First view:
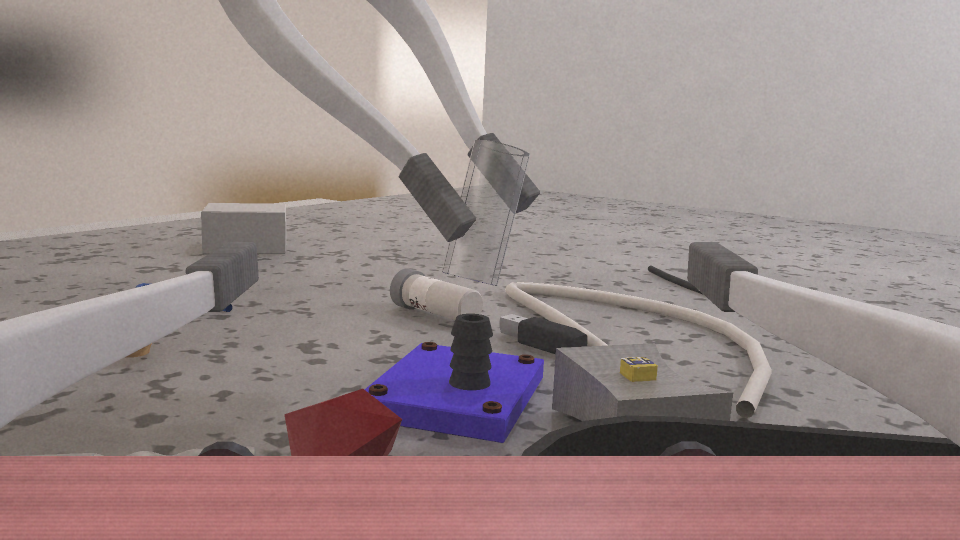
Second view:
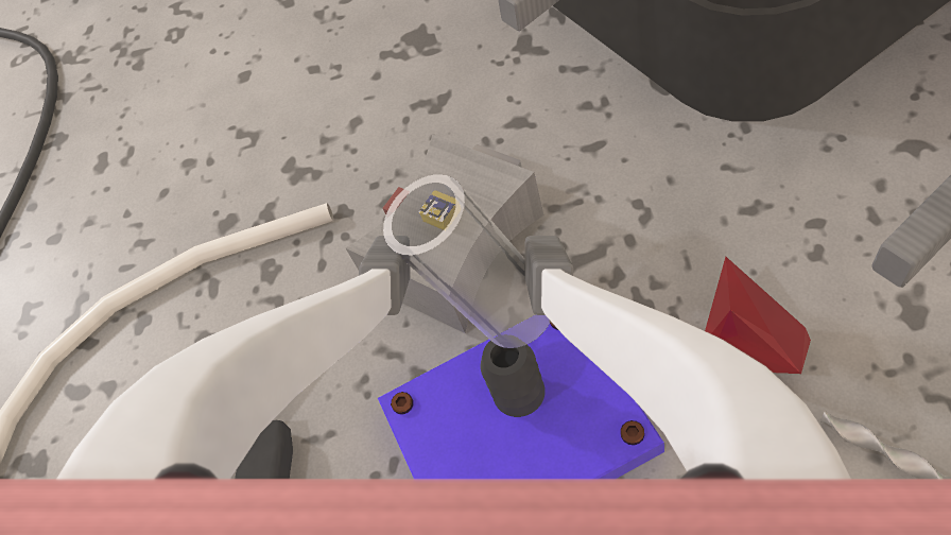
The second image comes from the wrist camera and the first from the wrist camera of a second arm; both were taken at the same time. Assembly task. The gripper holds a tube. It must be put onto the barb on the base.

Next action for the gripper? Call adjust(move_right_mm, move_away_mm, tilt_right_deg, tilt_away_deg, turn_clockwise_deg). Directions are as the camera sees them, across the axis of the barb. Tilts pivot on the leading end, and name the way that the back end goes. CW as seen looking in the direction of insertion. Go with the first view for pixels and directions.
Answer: adjust(1.6, 6.4, -12, -12, 0)

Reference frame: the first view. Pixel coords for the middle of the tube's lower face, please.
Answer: [469, 279]

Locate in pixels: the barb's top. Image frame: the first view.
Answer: [472, 318]

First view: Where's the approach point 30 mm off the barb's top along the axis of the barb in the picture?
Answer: [476, 226]

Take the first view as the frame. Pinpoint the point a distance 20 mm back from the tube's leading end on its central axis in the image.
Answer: [484, 217]

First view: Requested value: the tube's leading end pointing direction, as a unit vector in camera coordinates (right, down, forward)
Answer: [-0.24, 0.97, 0.00]

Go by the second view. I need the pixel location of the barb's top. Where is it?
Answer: [504, 354]

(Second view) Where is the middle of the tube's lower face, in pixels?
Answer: [519, 312]

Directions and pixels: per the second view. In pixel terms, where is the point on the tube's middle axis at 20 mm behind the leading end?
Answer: [477, 269]

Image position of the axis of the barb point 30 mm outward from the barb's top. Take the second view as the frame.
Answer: [480, 291]

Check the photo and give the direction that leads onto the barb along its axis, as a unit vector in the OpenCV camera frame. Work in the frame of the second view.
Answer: [0.19, 0.52, 0.83]

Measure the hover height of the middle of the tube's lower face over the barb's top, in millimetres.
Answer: 14.4 mm

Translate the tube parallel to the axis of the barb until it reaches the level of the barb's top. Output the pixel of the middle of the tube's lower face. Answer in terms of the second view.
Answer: [528, 341]

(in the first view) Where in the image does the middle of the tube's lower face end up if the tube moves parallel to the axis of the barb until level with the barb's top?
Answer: [467, 323]

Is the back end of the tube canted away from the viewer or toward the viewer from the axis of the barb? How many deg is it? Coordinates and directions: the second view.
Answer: away, 5°

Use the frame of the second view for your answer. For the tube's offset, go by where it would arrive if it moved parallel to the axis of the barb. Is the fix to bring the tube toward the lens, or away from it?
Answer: Toward the lens, 1.4 mm.
